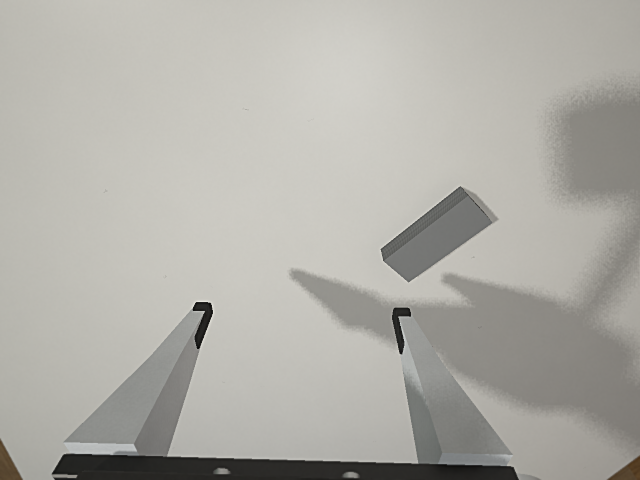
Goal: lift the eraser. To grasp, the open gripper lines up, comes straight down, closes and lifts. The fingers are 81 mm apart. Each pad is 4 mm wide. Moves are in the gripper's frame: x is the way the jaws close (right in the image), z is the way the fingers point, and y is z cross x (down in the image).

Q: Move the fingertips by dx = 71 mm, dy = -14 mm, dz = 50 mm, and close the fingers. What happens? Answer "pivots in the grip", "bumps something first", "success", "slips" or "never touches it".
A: success
